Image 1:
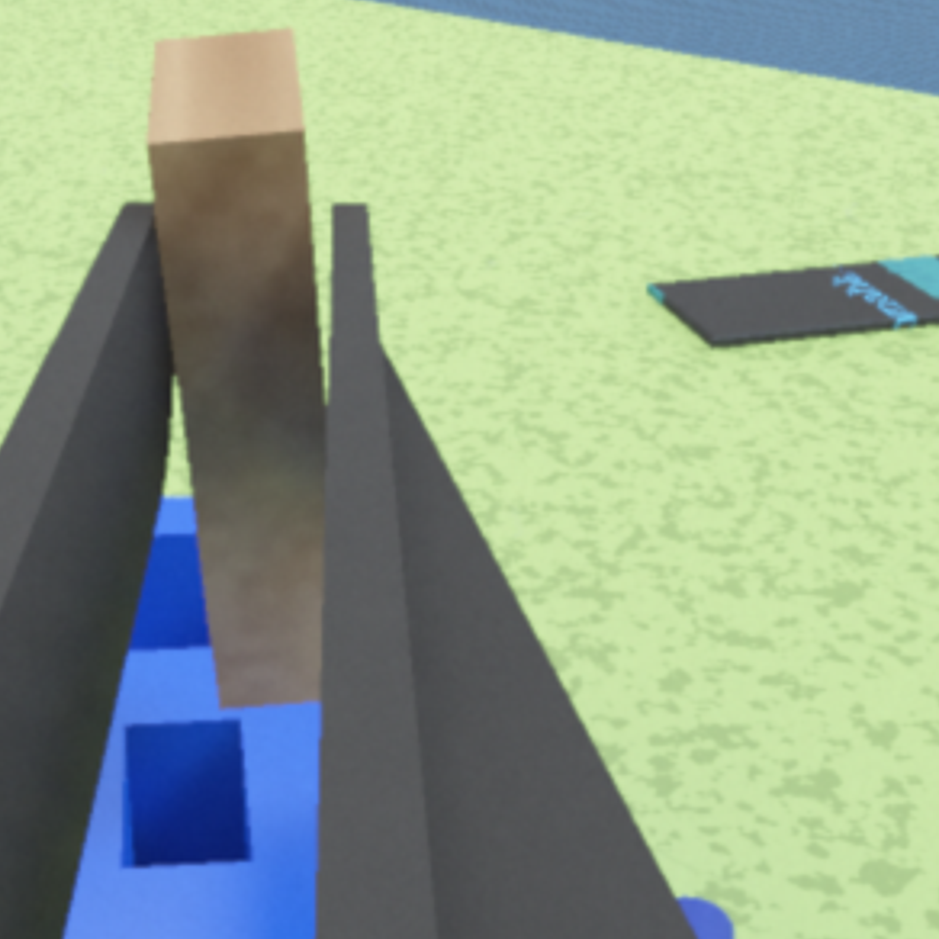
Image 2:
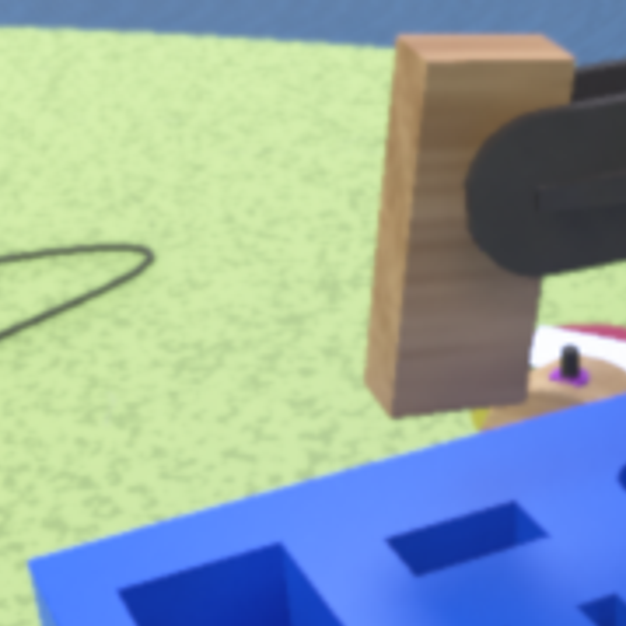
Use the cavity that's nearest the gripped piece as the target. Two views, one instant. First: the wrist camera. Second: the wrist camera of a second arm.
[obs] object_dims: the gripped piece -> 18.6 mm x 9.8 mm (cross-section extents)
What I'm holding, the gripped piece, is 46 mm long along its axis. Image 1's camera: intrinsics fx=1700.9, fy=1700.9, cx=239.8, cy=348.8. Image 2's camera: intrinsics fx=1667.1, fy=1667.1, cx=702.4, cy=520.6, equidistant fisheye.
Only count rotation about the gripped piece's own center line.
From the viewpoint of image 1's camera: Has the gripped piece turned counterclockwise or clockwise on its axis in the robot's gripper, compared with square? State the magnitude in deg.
Counterclockwise, 4 degrees
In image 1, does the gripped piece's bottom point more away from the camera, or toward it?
Away
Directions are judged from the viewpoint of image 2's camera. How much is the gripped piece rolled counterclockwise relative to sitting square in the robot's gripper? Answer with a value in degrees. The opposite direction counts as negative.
4
